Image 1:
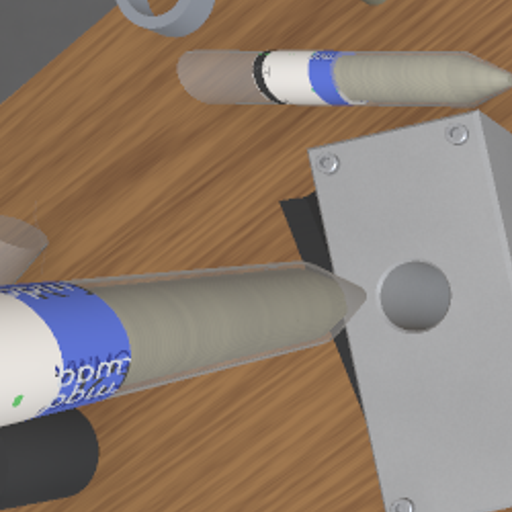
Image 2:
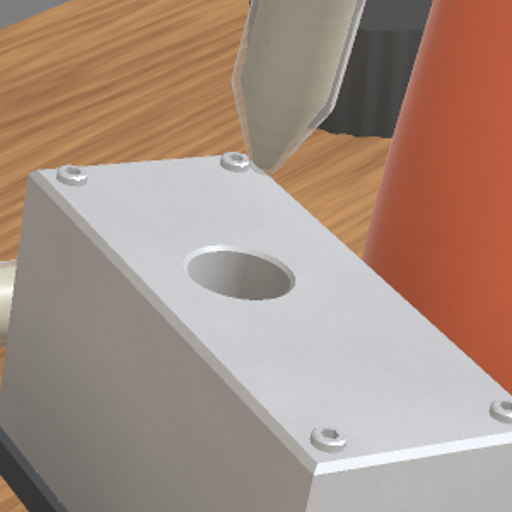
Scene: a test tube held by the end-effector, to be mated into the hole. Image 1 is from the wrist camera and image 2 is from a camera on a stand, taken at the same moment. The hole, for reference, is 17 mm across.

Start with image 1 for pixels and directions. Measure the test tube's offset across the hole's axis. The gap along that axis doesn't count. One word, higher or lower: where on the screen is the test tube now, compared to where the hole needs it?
lower
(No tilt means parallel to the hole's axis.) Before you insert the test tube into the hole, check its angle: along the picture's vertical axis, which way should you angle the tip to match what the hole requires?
Down
